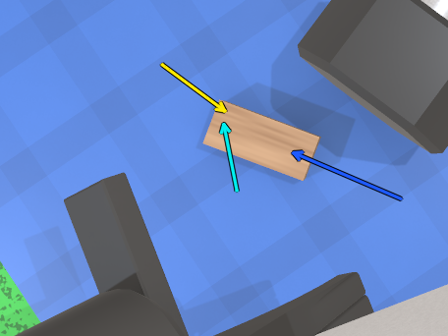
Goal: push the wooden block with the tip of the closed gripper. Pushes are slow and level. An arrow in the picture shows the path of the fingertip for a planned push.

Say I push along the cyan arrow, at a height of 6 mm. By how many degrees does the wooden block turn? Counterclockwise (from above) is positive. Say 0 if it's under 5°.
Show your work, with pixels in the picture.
The push goes from (236, 190) to (223, 124).
In the picture, it goes mostly up.
The center of mass is at (263, 140).
The push's line passes left of the center of mass.
Pushing up, left of the center of mass, turns it clockwise.
Answer: -32
